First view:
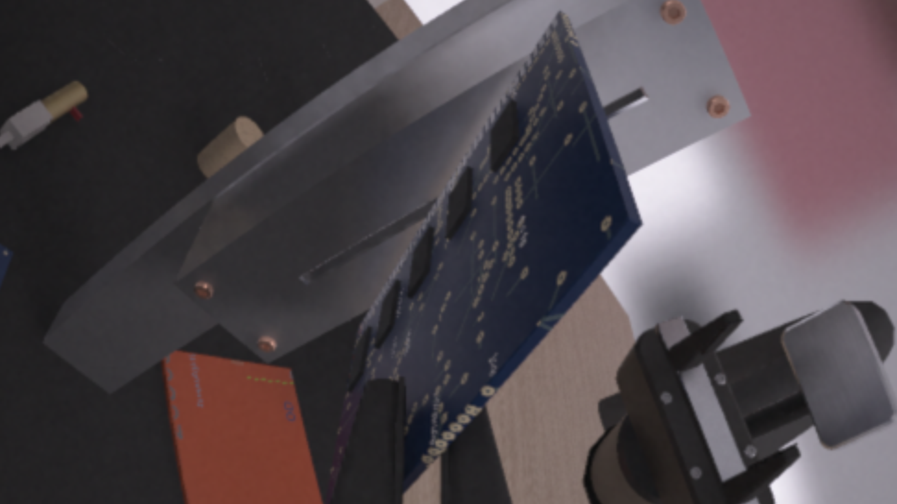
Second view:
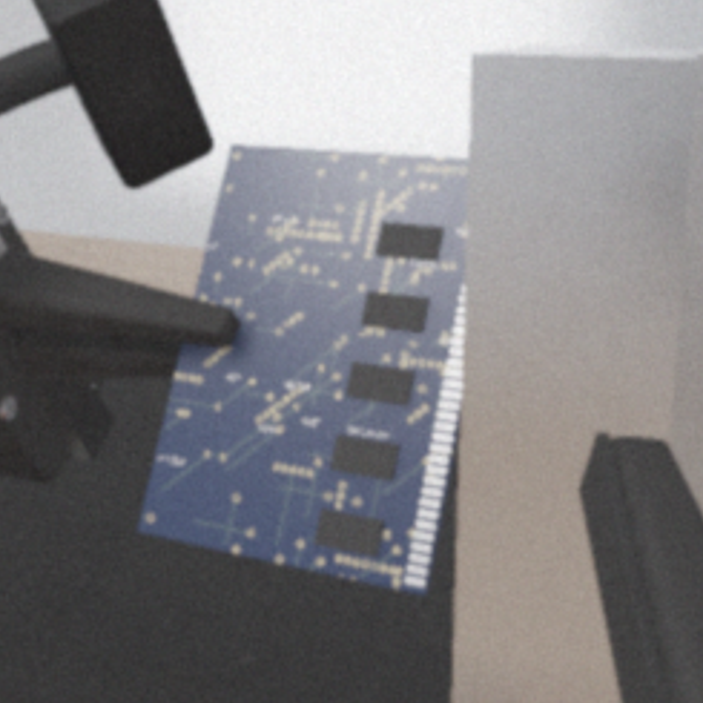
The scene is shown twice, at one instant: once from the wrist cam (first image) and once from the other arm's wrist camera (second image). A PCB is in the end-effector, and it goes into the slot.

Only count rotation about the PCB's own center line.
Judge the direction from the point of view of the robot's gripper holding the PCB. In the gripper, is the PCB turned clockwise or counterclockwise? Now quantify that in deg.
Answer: 25° clockwise
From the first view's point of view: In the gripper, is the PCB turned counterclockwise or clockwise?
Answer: clockwise
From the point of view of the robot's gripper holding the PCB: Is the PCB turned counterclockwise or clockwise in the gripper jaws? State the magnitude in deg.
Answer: 25° clockwise
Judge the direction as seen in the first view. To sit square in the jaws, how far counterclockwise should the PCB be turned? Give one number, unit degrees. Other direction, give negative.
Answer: 25
